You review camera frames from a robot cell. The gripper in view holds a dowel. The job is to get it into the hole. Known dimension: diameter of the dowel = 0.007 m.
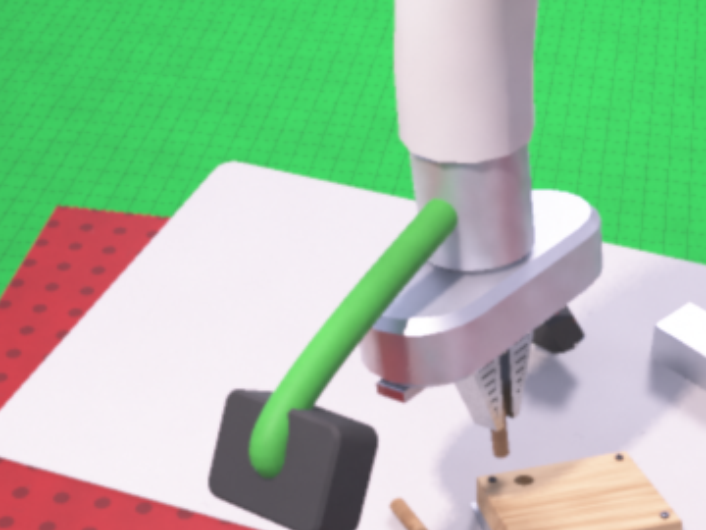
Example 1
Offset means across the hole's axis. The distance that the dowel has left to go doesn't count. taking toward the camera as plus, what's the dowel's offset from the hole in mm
-7.4 mm

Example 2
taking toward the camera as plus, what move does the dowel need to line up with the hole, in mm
+7.4 mm

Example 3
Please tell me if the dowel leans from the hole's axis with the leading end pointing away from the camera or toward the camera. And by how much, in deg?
Hard to tell from this view: probably between 0 degrees and 30 degrees away. A closer look or another angle would help.

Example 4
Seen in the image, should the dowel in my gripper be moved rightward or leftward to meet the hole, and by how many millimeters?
Rightward, 9.4 mm

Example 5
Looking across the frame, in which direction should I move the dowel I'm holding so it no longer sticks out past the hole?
To the right.

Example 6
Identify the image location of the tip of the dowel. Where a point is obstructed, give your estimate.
(501, 455)

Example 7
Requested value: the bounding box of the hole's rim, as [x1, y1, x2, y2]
[513, 475, 534, 485]

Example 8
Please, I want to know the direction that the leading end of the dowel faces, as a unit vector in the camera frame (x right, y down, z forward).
[0.11, 0.82, 0.56]

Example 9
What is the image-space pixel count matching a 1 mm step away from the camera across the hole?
1.2

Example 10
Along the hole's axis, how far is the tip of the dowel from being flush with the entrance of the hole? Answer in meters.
0.0078 m

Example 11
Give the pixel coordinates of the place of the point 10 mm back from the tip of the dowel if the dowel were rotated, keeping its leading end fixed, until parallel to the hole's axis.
(501, 435)

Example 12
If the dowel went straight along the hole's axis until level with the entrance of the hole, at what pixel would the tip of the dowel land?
(501, 471)

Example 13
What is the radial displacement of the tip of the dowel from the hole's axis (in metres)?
0.0120 m
